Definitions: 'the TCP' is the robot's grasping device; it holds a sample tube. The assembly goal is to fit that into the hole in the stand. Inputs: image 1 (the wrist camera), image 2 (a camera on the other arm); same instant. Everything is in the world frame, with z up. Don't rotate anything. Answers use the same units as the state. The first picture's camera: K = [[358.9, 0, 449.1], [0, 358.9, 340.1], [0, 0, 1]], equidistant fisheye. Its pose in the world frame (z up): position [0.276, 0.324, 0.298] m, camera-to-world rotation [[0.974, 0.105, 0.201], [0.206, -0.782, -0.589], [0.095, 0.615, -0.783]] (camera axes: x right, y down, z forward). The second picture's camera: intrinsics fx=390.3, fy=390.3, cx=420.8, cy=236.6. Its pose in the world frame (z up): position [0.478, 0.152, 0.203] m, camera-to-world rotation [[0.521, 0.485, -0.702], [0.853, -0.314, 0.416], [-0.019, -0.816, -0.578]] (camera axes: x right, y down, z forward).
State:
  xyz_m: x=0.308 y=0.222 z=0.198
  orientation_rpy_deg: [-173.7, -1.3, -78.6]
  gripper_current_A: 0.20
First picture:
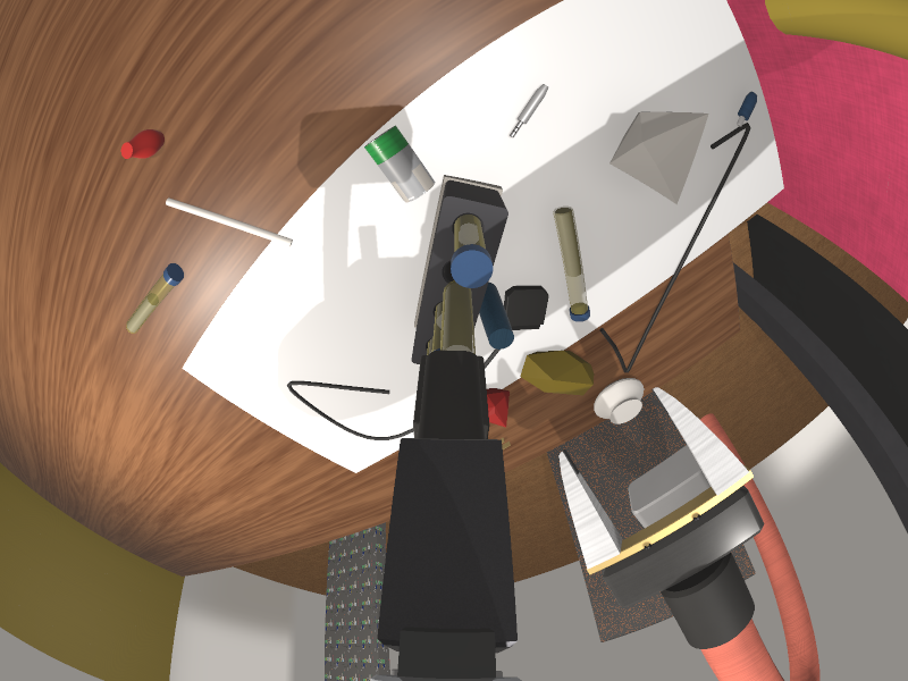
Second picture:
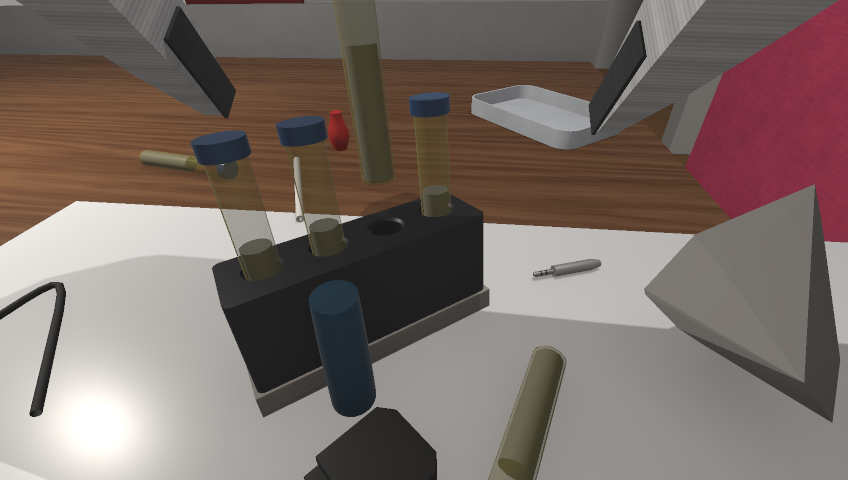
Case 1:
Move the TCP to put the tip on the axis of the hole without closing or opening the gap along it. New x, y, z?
x=0.308 y=0.222 z=0.198

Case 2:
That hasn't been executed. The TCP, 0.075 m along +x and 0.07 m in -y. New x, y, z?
x=0.383 y=0.152 z=0.198

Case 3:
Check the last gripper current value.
0.20 A
